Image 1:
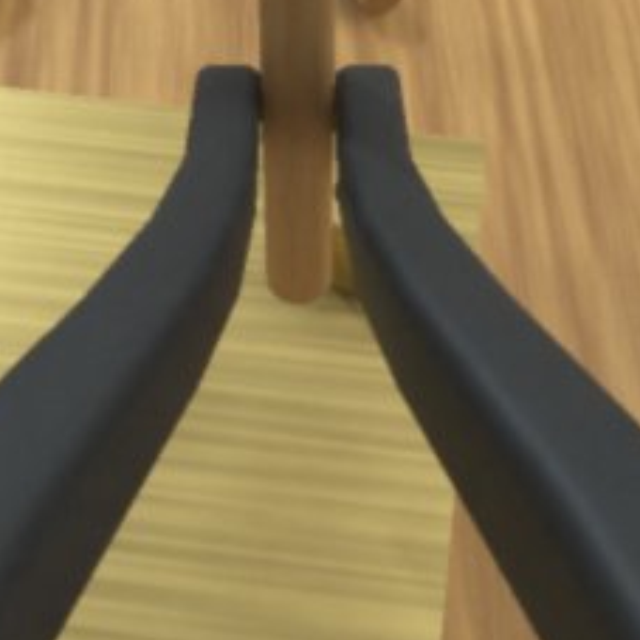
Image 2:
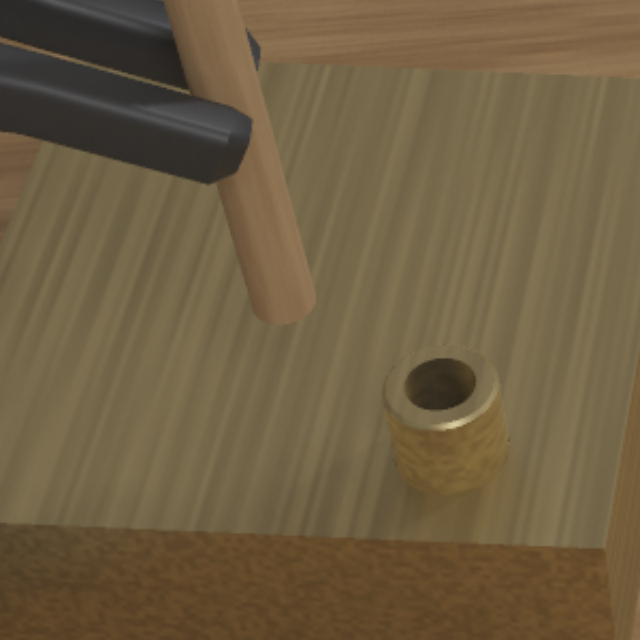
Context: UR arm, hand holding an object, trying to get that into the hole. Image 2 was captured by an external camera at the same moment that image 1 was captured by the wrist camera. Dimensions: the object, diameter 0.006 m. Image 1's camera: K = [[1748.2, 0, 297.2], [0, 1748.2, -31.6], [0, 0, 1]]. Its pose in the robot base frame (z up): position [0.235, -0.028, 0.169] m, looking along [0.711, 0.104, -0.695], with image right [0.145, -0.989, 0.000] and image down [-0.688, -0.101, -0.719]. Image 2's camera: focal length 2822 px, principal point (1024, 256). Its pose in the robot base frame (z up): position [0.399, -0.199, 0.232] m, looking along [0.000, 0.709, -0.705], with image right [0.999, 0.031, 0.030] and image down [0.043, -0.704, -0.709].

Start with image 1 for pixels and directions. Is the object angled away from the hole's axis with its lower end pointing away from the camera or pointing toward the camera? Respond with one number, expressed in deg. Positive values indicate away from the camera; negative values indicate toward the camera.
2.2

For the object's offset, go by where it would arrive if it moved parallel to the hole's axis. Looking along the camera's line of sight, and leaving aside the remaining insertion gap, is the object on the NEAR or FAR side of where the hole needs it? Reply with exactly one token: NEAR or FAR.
NEAR

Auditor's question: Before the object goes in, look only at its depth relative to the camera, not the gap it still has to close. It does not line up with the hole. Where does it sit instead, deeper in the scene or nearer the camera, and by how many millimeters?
Nearer the camera, 14 mm

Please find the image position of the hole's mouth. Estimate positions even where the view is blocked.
(368, 191)

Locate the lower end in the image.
(298, 278)

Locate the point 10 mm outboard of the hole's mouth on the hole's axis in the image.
(371, 124)

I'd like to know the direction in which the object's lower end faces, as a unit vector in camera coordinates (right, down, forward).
[0.00, 0.69, 0.72]

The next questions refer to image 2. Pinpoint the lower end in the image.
(285, 304)

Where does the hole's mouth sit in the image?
(440, 384)

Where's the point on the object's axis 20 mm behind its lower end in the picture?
(242, 150)

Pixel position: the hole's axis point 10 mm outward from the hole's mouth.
(427, 310)

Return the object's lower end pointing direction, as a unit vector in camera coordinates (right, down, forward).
[0.01, 0.71, 0.71]

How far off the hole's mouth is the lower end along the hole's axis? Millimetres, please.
5 mm

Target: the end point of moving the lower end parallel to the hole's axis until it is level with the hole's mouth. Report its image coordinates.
(293, 340)

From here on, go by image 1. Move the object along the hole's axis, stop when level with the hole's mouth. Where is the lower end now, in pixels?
(298, 310)
